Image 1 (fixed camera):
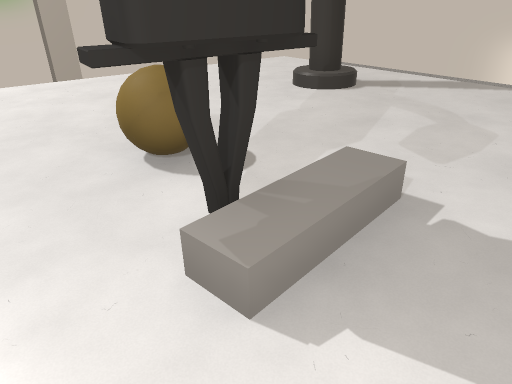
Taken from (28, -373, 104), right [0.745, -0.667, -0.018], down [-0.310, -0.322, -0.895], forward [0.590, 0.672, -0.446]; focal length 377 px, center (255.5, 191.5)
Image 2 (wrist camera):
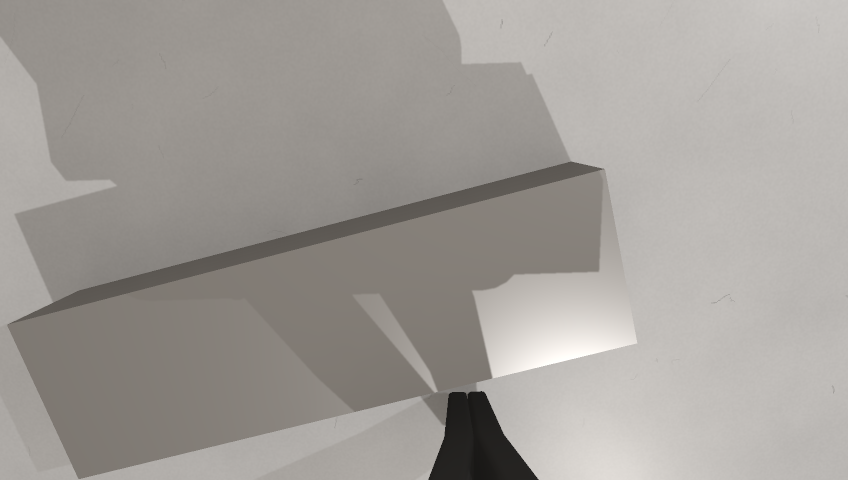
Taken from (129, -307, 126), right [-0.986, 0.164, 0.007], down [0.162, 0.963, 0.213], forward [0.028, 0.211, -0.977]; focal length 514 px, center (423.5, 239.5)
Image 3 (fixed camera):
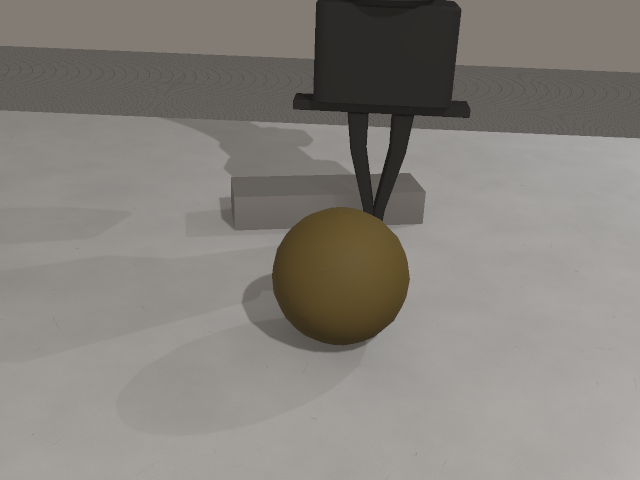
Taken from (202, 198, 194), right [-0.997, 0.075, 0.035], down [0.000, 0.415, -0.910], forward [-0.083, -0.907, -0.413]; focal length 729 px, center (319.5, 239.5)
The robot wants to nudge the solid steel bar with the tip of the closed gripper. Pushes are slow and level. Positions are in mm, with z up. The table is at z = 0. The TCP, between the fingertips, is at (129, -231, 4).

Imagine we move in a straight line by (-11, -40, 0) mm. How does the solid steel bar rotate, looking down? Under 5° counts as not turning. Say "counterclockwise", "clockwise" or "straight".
counterclockwise
